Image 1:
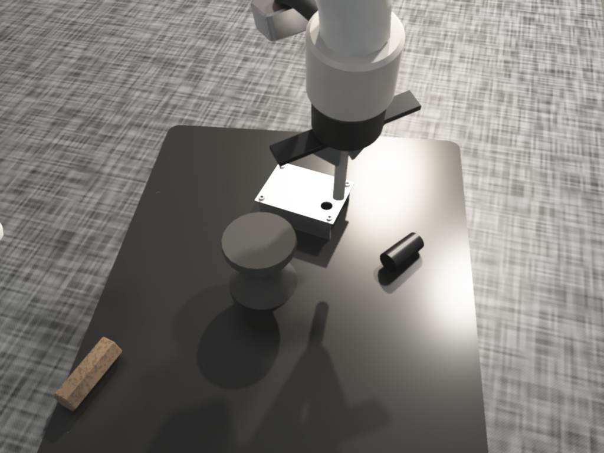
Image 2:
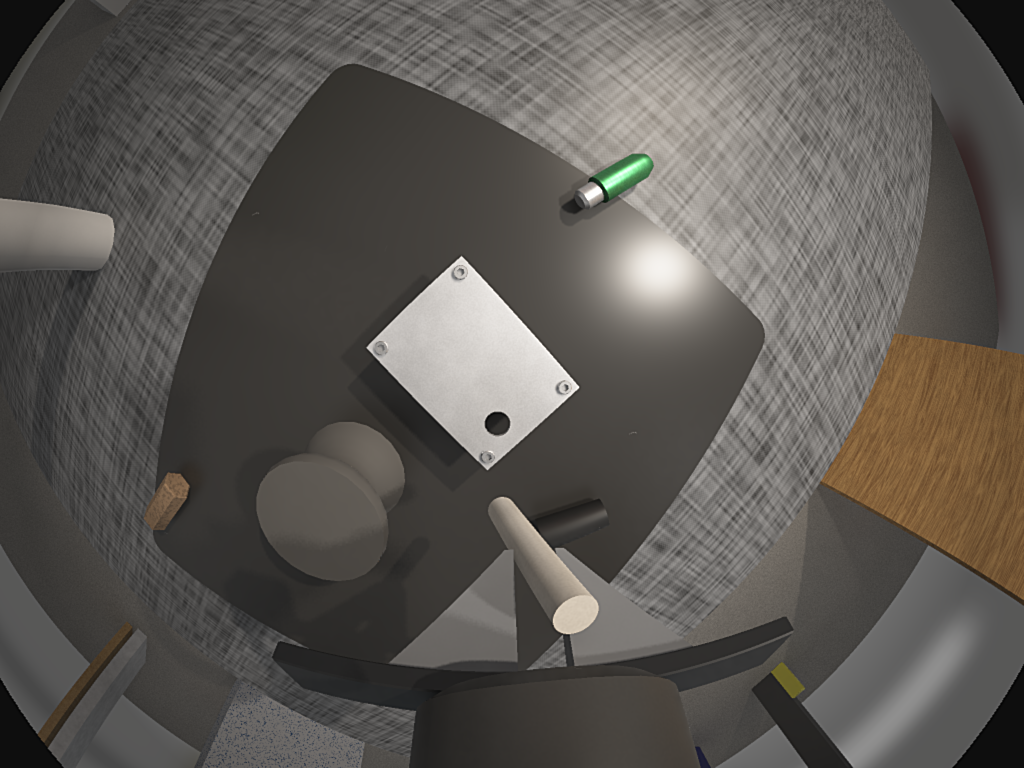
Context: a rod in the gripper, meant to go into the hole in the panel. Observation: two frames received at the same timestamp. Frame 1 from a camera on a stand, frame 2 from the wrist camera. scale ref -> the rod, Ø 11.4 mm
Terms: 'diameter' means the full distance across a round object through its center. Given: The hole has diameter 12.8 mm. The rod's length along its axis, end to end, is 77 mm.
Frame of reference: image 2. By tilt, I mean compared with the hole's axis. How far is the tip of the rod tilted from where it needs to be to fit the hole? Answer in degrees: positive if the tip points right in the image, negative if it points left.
-9.5°
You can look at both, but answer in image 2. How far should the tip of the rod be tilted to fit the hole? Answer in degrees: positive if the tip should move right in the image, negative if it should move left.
+9.5°
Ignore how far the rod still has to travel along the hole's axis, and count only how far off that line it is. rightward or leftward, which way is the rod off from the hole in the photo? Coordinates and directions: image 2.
leftward
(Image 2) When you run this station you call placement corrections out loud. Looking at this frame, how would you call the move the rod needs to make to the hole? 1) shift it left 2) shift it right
2
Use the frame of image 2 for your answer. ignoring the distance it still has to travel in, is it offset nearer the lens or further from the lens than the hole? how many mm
further from the lens, 26 mm
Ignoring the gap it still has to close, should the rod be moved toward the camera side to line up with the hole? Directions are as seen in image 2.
Yes
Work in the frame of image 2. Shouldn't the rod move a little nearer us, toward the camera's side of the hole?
Yes
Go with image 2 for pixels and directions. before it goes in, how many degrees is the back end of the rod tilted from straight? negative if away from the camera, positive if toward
+8.1°
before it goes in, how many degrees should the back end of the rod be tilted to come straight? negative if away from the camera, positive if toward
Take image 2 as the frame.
-8.1°
